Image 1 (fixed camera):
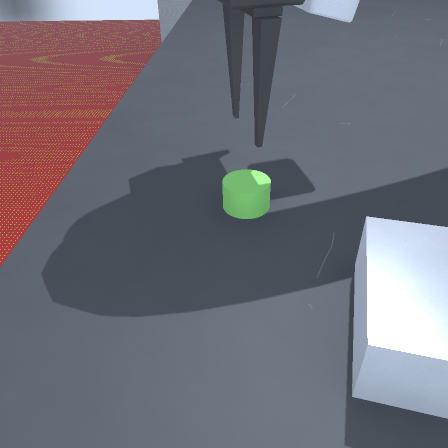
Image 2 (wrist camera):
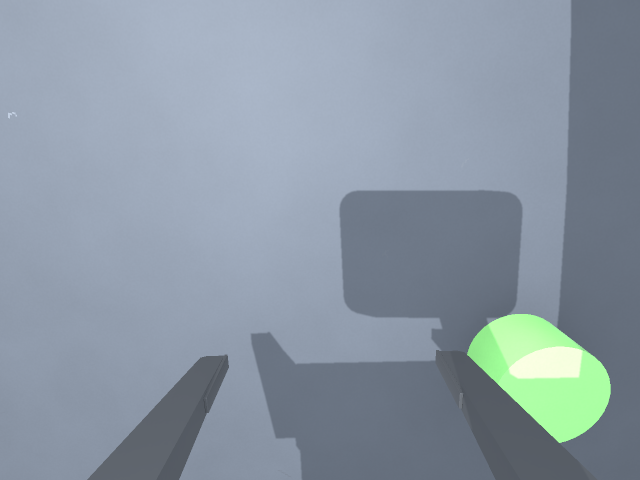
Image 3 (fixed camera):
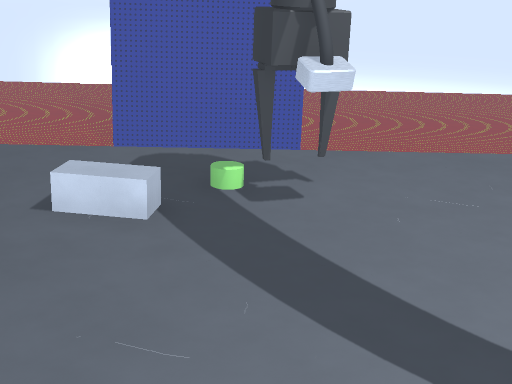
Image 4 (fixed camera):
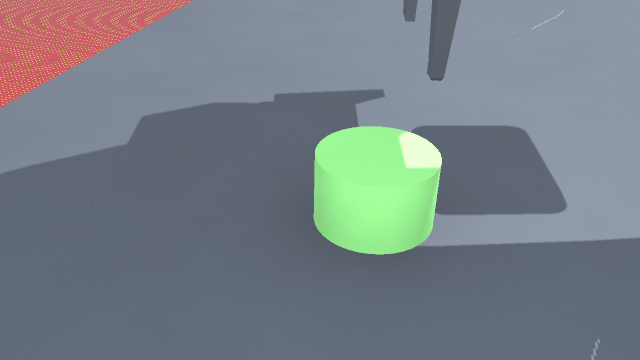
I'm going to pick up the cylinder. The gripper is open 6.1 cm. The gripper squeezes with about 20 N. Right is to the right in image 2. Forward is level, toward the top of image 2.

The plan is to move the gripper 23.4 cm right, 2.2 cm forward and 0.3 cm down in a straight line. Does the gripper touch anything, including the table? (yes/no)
yes
